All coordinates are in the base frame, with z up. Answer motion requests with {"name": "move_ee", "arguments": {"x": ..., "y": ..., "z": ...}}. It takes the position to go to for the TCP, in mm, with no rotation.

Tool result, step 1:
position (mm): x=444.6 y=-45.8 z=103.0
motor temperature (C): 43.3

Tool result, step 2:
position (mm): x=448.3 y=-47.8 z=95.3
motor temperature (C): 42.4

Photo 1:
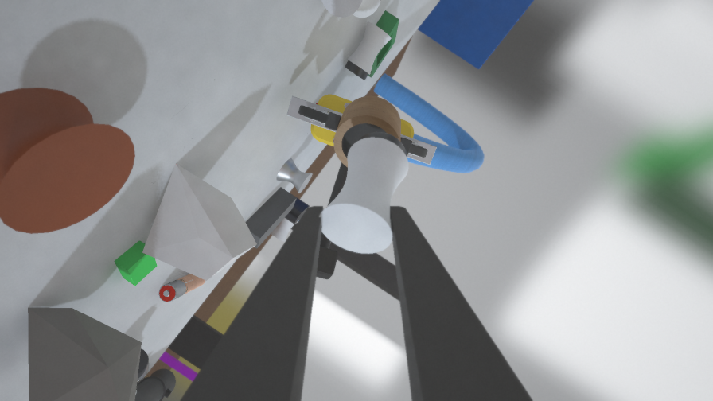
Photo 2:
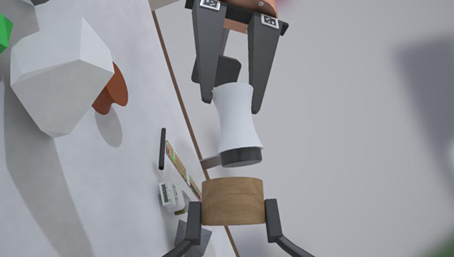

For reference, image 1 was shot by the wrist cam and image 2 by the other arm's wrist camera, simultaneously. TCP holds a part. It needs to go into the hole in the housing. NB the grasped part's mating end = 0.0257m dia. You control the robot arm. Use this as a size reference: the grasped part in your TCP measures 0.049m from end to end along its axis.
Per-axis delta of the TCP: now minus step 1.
x=3.7 y=-2.0 z=-7.7

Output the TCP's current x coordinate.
448.3 mm
